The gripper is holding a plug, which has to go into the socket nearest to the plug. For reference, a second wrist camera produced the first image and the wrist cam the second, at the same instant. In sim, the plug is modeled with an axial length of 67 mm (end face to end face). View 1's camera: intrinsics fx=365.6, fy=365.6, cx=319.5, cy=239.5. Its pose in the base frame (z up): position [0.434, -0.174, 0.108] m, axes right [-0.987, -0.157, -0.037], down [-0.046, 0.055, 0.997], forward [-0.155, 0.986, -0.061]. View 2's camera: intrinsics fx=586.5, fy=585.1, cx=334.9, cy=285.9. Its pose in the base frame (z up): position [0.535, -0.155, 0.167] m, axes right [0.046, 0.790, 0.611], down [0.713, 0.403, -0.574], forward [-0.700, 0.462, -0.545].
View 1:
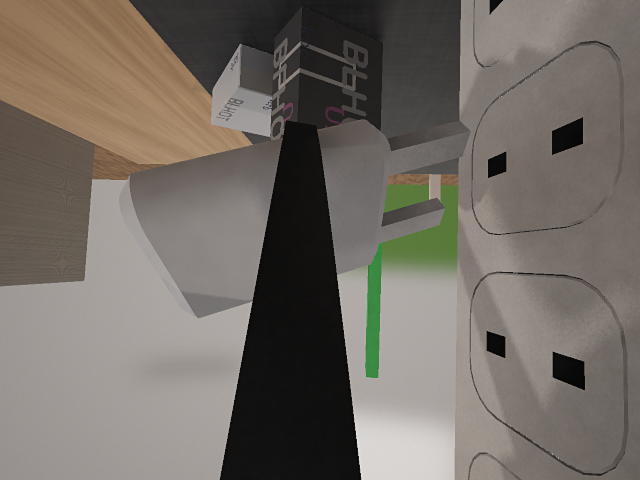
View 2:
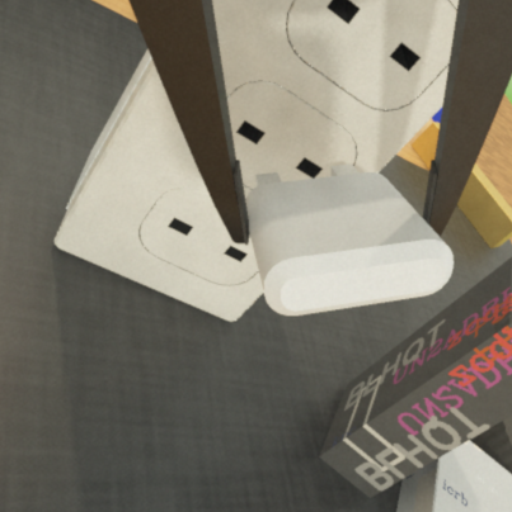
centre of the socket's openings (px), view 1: (527, 152)
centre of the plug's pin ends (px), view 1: (450, 178)
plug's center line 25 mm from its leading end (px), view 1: (351, 205)
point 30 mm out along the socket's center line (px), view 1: (402, 141)
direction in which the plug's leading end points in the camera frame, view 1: [0.94, -0.28, 0.19]
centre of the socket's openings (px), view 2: (280, 151)
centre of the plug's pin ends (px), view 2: (304, 175)
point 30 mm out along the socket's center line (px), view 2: (278, 210)
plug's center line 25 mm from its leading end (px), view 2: (321, 206)
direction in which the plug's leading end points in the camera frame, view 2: [-0.22, -0.48, 0.85]
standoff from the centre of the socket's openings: 16.4 mm
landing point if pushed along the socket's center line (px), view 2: (303, 144)
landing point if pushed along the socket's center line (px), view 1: (513, 183)

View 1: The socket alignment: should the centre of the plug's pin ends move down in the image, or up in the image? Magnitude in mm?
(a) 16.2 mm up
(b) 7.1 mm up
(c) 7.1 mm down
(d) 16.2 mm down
b

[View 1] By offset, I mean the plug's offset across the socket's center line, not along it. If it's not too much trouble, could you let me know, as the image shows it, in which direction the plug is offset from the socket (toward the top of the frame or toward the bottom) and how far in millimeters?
Toward the bottom of the frame, 7.1 mm

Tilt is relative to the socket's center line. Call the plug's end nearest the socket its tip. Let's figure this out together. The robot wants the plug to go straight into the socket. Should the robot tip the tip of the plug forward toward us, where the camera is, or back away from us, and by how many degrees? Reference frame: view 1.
Forward toward us, 7 degrees.

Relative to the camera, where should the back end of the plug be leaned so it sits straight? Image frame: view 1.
Away from the camera

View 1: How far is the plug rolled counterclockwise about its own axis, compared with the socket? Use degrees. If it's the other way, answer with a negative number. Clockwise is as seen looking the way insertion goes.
38

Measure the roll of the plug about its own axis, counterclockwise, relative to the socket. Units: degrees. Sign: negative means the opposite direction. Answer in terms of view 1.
38

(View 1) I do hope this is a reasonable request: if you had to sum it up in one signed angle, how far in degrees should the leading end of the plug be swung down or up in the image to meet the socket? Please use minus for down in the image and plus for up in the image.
-17°

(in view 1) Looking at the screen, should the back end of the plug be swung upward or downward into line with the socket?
upward
